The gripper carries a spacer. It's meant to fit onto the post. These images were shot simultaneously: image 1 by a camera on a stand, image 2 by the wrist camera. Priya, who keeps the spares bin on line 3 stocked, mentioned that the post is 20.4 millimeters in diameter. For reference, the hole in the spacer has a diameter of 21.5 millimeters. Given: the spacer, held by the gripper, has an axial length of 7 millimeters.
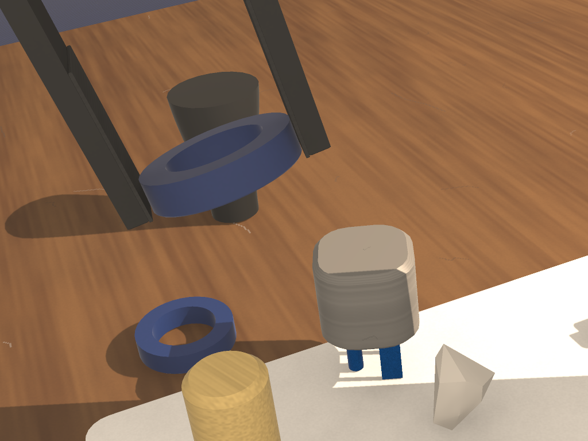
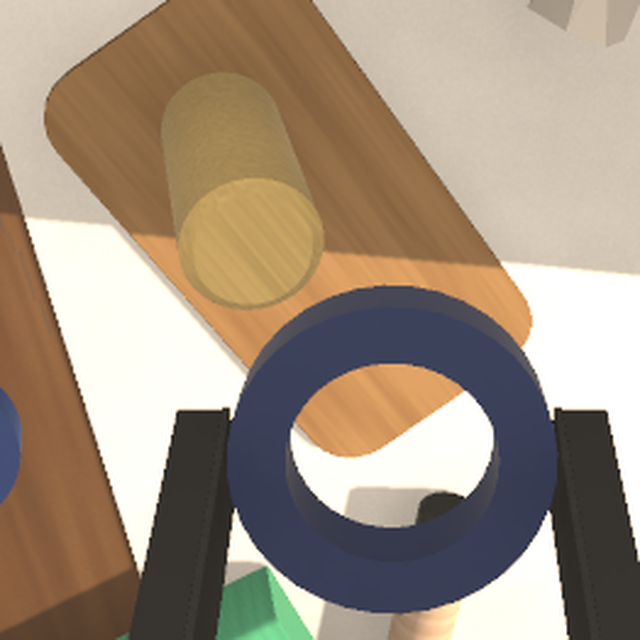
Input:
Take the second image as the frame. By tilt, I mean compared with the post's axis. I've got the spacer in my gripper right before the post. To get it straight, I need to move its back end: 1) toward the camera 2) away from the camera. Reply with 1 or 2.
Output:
2

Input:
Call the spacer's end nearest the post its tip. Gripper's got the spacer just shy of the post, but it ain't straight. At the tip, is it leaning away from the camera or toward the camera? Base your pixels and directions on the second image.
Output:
Away

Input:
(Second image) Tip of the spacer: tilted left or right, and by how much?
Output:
Right by 9°

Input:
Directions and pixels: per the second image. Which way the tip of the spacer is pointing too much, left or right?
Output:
It points too much to the right.

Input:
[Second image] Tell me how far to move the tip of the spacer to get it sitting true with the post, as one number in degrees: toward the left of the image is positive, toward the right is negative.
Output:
9°

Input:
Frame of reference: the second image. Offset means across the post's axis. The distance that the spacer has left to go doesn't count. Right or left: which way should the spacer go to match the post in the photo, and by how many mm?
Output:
Left, 9.2 mm
